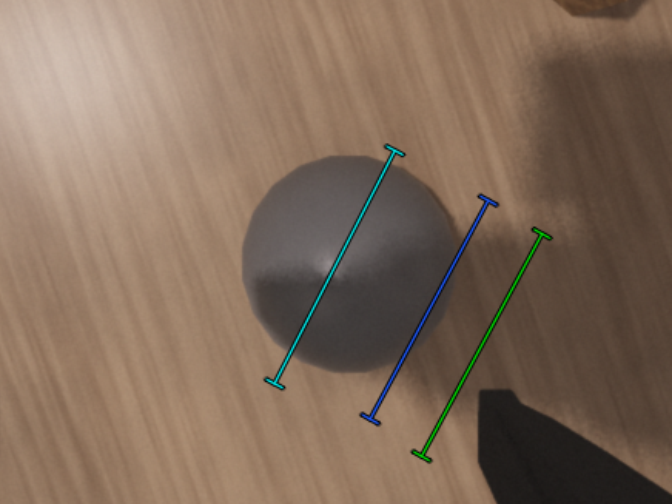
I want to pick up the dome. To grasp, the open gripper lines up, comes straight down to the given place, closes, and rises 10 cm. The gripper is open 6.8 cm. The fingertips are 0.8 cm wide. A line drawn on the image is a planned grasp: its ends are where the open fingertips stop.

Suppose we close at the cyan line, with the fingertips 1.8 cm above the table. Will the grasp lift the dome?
No
